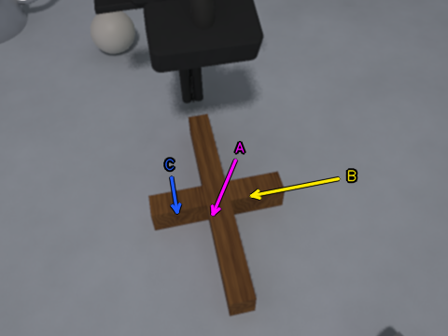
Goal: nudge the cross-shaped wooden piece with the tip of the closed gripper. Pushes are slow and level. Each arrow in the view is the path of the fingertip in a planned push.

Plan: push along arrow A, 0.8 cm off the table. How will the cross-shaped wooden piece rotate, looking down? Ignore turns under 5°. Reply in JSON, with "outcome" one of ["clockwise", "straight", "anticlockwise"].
{"outcome": "straight"}
